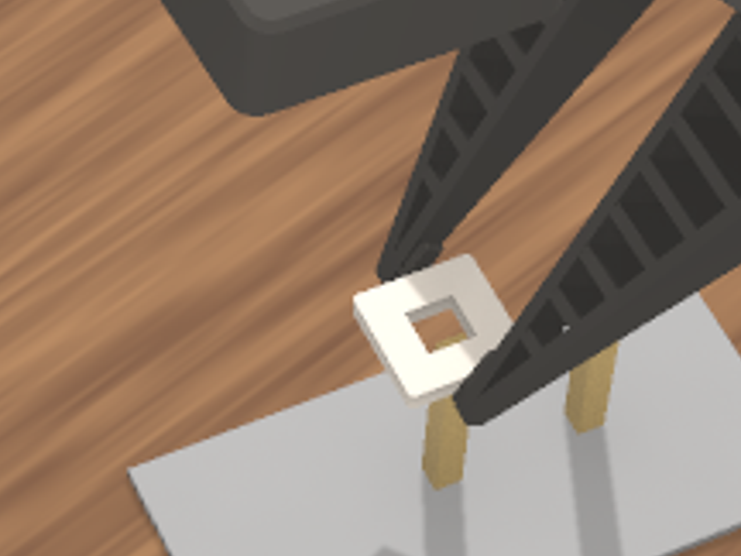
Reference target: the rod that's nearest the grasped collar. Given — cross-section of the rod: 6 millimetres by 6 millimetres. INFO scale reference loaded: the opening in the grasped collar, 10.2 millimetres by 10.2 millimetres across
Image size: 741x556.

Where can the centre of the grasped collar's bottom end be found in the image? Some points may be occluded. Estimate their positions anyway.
[439, 337]
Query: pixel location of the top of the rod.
[456, 349]
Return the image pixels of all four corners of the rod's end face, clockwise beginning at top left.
[435, 343], [463, 332], [477, 356], [449, 367]
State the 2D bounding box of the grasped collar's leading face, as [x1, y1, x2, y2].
[350, 266, 528, 411]
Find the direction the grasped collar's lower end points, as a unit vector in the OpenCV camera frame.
[-0.03, 0.63, 0.78]
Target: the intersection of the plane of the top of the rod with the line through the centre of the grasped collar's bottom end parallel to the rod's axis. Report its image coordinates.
[439, 338]
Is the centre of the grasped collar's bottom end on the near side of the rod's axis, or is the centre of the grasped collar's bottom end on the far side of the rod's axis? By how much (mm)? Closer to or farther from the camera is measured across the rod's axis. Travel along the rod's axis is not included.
2.2 mm to the far side
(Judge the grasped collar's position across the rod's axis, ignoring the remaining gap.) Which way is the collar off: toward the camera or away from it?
Away from the camera, 2.2 mm.
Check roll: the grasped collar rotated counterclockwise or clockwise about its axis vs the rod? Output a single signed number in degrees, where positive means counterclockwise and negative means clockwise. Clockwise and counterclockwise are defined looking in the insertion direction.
0
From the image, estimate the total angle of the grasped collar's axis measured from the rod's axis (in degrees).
0
